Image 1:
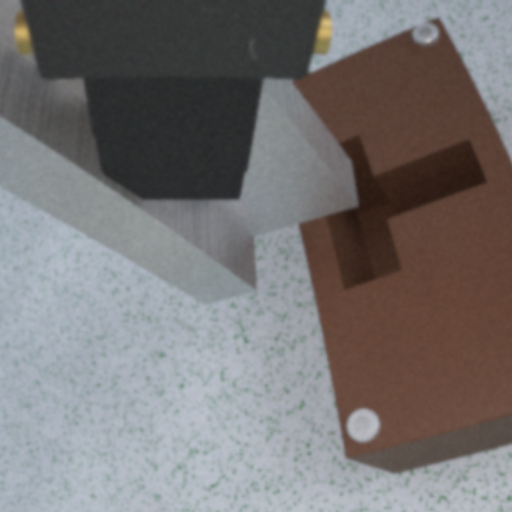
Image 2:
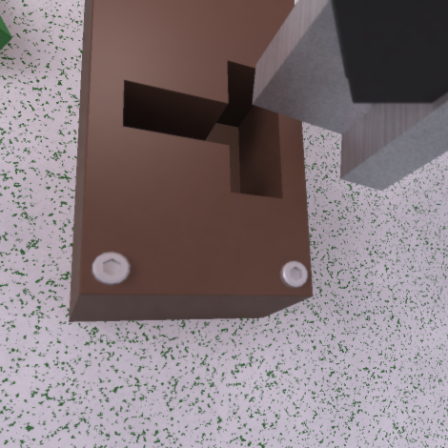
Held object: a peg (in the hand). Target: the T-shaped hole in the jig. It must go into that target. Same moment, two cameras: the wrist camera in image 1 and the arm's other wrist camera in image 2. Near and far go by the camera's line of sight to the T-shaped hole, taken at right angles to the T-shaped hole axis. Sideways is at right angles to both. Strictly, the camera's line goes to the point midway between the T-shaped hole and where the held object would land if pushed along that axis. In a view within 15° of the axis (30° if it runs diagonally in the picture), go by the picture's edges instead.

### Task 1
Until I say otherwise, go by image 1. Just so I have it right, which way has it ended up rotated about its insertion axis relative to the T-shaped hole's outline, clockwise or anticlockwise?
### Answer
Clockwise
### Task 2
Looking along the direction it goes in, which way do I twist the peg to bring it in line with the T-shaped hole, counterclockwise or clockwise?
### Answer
Twist it 6° counterclockwise.
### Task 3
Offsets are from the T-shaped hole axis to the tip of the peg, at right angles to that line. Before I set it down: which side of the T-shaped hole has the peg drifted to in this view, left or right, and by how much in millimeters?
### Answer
Left, 24.4 millimeters
